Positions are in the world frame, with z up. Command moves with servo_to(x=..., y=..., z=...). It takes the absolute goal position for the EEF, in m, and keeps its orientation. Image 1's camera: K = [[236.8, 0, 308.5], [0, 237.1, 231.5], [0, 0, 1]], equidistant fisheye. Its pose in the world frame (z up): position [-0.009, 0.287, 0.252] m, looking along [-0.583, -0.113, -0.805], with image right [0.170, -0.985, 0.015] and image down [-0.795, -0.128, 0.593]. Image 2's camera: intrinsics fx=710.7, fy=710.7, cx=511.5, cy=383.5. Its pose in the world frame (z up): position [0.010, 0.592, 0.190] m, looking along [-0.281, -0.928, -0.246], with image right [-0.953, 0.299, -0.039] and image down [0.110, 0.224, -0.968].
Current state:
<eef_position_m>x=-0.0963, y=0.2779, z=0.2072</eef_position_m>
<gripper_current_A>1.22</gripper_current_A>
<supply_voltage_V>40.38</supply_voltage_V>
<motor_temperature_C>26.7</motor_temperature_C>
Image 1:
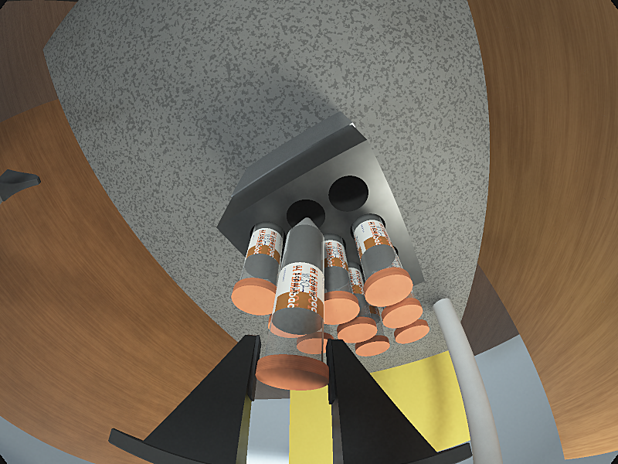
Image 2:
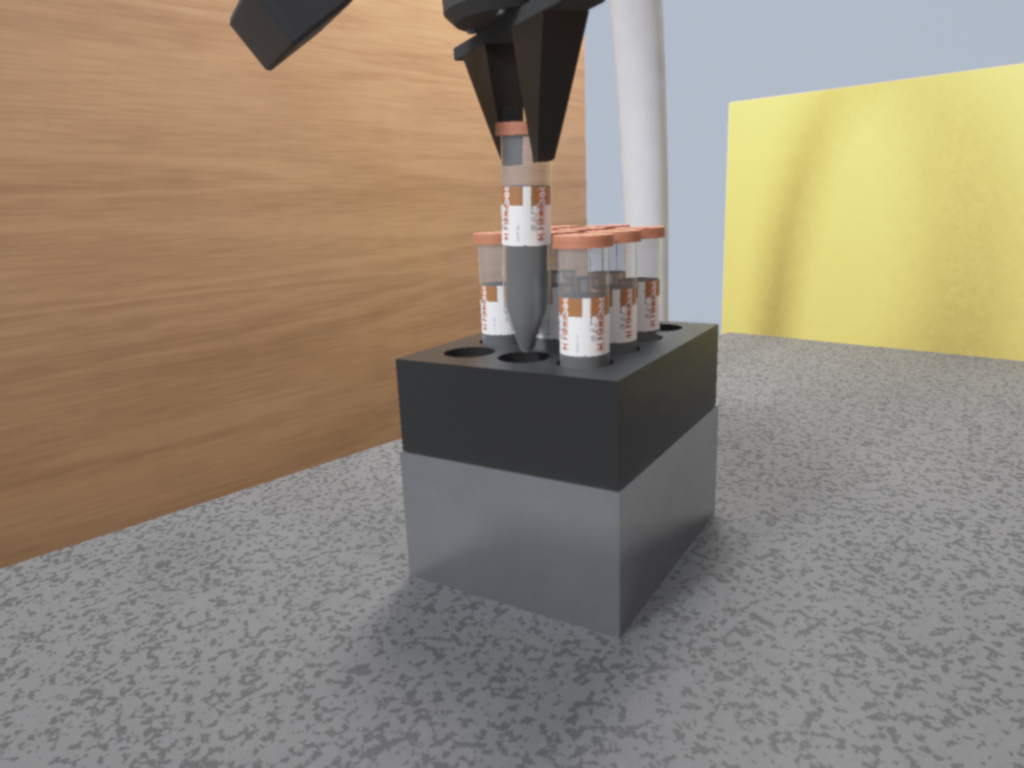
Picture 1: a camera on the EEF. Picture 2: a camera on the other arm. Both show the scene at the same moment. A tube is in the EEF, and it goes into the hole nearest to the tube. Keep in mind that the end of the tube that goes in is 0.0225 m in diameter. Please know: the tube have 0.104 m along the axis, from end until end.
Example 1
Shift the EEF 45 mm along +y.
servo_to(x=-0.0963, y=0.3229, z=0.2072)
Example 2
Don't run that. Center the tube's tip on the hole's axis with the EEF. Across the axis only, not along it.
servo_to(x=-0.0945, y=0.2791, z=0.2072)
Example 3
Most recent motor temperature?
26.7 C
